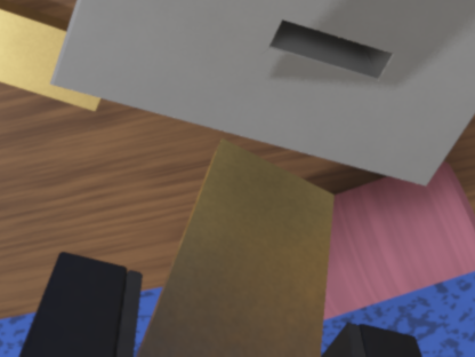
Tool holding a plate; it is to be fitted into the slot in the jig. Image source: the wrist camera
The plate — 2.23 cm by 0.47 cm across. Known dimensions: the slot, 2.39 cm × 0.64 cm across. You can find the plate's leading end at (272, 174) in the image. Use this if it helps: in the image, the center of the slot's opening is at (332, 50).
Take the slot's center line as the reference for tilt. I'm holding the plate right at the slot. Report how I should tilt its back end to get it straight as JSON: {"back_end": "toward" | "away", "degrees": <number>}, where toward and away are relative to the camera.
{"back_end": "away", "degrees": 9.9}
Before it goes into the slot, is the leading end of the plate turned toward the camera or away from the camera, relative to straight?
away
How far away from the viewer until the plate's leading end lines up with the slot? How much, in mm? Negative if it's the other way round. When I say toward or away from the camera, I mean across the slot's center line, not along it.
-12.1
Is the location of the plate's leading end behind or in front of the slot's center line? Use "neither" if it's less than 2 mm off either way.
behind
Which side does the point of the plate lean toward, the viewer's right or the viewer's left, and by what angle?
The viewer's right, 14.5°
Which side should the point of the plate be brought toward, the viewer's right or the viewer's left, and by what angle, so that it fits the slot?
The viewer's left, 14.5°
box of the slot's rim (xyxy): [270, 20, 392, 79]
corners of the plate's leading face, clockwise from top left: (222, 137), (334, 194), (323, 212), (213, 155)
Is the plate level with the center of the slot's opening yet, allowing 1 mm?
no
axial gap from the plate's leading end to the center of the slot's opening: 15.3 mm
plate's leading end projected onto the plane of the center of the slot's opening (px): (263, 116)
